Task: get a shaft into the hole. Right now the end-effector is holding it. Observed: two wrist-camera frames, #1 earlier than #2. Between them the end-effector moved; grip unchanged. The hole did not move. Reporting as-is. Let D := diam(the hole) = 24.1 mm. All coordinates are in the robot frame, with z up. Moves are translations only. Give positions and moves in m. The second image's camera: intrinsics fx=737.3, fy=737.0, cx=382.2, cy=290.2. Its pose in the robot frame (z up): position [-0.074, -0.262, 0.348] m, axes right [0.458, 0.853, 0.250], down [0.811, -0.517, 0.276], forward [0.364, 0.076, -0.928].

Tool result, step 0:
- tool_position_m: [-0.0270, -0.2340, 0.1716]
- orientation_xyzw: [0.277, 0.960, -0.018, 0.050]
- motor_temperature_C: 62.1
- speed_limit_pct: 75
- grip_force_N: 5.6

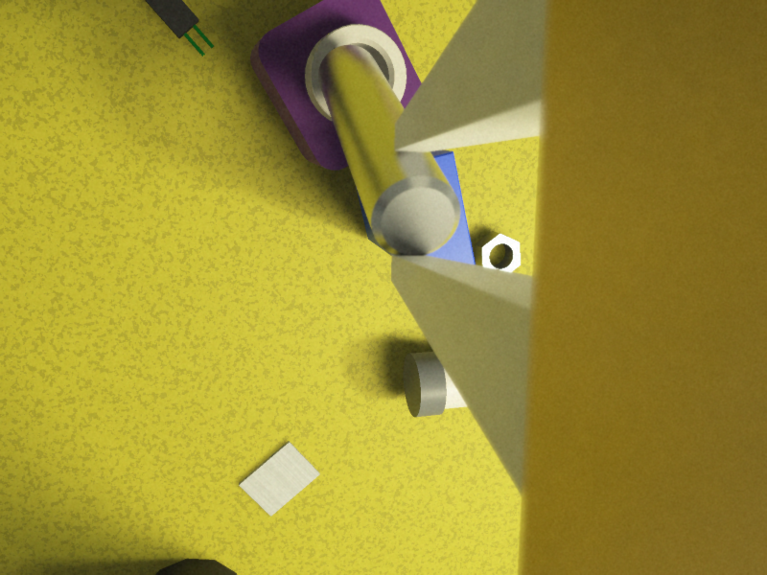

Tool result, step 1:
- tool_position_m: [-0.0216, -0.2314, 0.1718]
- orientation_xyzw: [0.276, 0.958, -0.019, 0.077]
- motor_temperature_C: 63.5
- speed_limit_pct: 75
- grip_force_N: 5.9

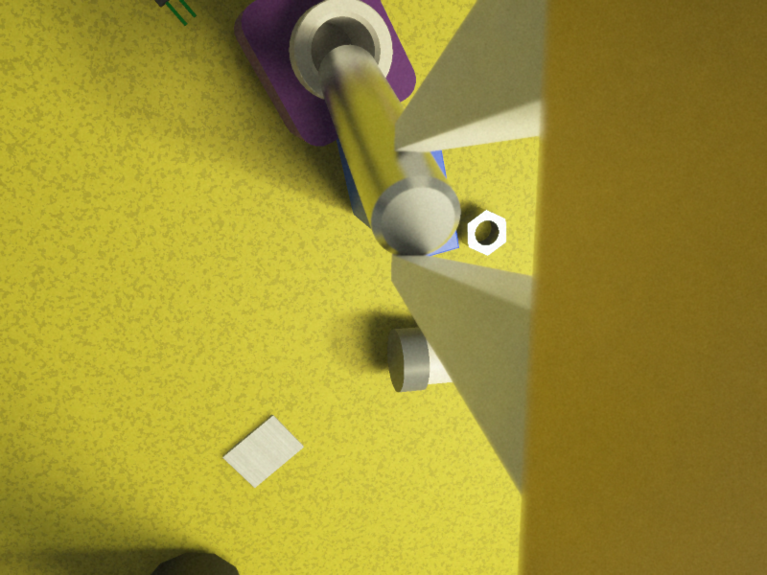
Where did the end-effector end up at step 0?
[-0.0270, -0.2340, 0.1716]

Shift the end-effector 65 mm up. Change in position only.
[0.0000, 0.0000, 0.0650]
